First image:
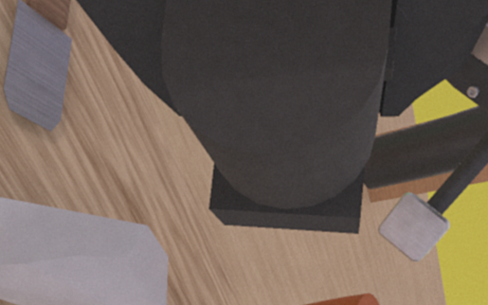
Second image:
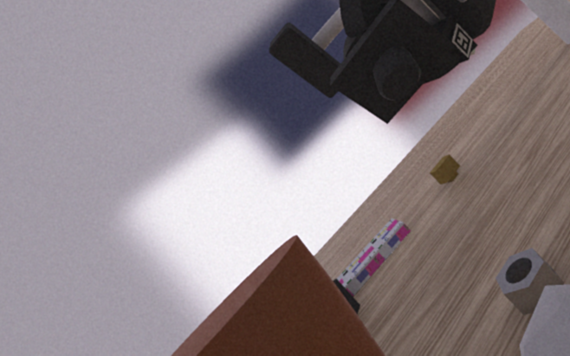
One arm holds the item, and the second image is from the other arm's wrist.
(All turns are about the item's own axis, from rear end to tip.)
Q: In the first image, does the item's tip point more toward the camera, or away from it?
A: Away

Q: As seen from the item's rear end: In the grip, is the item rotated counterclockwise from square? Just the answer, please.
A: No

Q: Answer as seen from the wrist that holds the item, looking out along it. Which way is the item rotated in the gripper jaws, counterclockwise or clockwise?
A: Clockwise
